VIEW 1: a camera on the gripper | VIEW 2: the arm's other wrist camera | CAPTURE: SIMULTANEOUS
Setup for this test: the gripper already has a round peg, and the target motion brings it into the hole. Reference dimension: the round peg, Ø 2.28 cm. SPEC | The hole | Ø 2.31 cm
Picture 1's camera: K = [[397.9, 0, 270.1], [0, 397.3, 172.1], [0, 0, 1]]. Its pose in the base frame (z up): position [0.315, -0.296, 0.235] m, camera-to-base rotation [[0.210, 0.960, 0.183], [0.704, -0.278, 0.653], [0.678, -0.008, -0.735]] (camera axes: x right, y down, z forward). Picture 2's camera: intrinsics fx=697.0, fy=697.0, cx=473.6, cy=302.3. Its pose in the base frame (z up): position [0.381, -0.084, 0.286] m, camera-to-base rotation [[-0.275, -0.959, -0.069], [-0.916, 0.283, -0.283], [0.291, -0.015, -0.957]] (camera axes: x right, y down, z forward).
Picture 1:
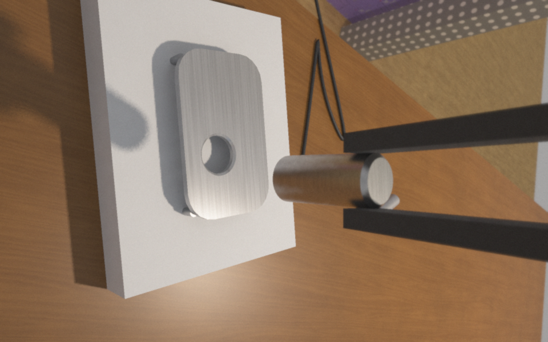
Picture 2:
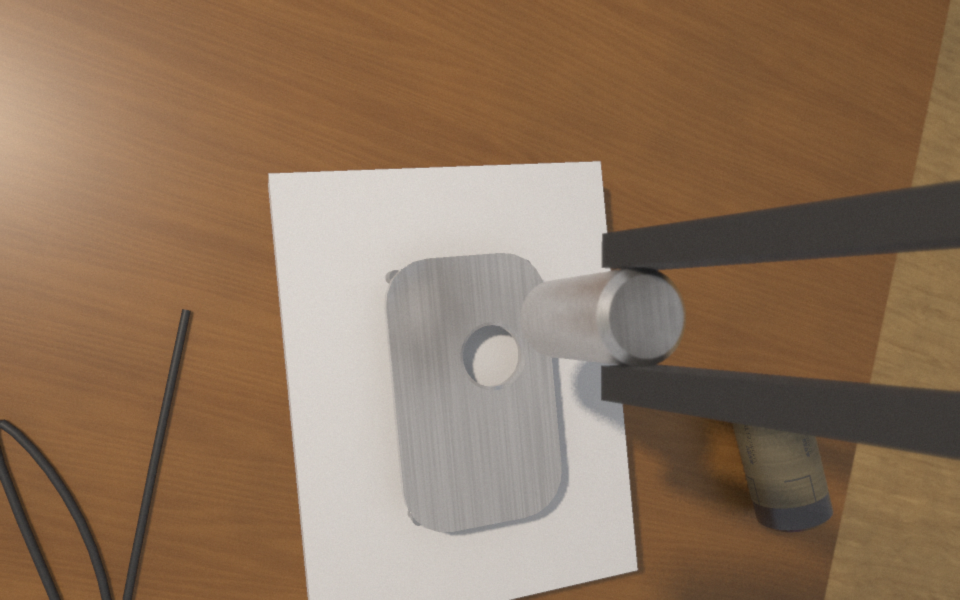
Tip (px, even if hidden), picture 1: (286, 178)
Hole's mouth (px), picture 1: (219, 154)
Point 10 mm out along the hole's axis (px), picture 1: (229, 153)
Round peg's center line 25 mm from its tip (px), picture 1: (326, 179)
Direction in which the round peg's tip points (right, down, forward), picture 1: [-0.68, -0.01, 0.73]
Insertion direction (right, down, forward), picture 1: [-0.68, 0.01, 0.73]
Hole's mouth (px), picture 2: (493, 356)
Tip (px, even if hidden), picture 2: (554, 318)
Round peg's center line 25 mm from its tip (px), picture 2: (591, 317)
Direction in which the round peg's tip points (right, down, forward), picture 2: [-0.28, 0.03, 0.96]
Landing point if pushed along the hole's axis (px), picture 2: (493, 317)
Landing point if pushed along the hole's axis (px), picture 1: (219, 178)
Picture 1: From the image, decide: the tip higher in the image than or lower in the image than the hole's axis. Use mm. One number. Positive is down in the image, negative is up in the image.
14.3
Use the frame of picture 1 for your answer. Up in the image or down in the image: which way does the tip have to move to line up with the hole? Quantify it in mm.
14.3 mm up
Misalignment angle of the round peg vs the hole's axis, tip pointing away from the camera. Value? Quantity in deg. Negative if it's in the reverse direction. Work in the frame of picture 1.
0
